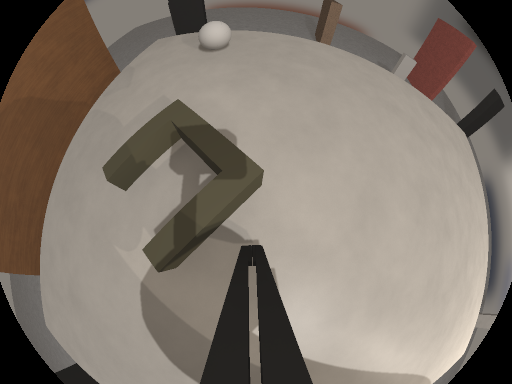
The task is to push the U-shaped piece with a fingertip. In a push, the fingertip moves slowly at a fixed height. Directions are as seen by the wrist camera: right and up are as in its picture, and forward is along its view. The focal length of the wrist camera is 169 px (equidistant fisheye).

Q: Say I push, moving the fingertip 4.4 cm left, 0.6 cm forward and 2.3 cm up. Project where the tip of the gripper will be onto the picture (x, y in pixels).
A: [195, 215]

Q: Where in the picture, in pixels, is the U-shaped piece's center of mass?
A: [179, 165]

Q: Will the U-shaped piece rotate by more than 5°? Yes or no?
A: Yes

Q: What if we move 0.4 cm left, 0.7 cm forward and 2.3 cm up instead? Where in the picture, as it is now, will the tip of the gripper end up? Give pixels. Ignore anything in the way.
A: [247, 216]
